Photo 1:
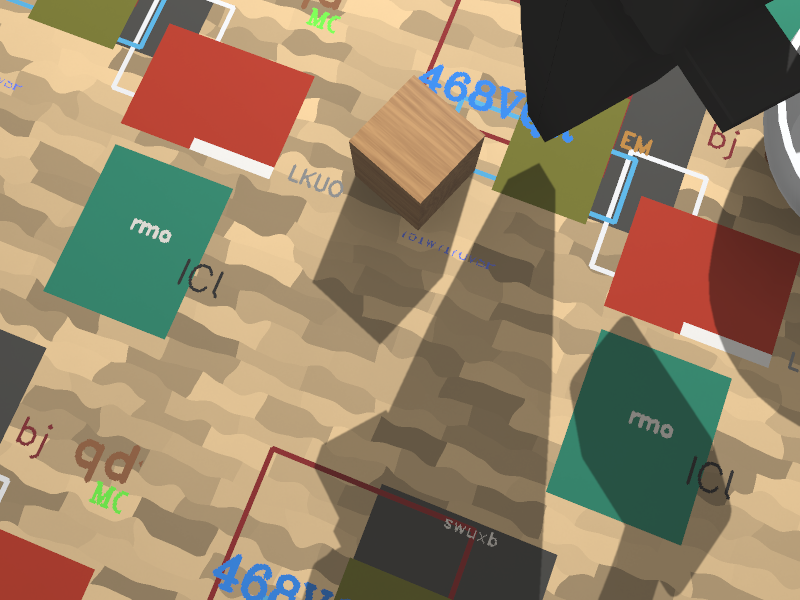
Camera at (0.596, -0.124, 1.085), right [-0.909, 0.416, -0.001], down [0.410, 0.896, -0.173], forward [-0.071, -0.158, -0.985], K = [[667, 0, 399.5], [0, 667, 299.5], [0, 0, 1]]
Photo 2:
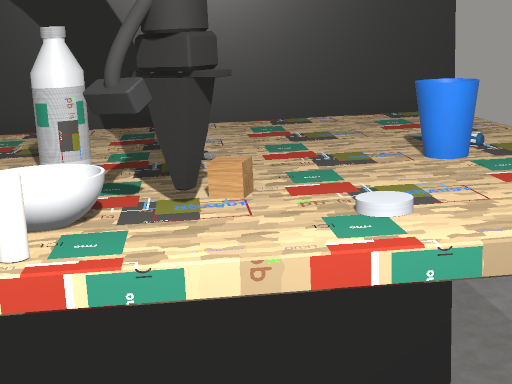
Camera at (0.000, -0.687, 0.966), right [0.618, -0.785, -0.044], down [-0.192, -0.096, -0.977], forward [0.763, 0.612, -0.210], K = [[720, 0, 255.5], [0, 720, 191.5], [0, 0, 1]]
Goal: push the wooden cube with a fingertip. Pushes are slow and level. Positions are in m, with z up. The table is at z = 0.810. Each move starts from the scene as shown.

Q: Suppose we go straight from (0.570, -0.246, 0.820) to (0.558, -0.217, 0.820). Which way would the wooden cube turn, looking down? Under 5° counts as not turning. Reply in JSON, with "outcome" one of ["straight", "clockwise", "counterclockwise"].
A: {"outcome": "counterclockwise"}

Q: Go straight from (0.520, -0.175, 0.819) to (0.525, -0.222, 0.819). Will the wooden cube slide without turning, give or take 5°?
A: No

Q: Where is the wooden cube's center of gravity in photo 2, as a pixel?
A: (230, 177)

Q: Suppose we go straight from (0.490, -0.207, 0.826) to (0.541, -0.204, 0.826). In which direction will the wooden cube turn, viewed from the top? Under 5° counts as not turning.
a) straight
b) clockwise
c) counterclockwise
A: b

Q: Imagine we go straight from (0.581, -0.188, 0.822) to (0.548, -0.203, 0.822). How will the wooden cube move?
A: It slides, and turns counterclockwise by about 25° (seen from above).

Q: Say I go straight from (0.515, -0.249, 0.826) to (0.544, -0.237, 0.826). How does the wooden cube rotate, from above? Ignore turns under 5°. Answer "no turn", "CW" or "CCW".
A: CCW
